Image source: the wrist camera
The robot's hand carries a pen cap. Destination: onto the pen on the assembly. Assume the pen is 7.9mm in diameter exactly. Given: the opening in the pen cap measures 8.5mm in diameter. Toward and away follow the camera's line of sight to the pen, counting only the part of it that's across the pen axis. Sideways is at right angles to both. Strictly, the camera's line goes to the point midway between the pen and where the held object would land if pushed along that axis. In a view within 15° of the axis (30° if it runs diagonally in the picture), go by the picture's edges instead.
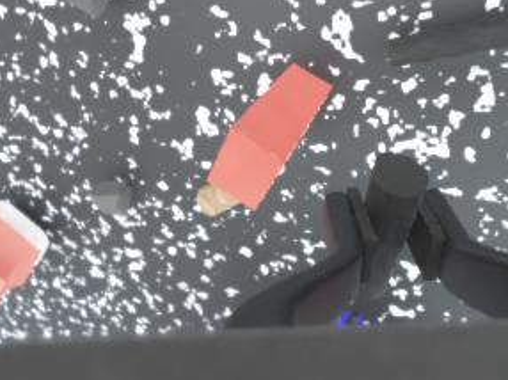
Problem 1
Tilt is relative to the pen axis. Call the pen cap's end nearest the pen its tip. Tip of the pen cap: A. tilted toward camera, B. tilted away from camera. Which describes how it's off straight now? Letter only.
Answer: B
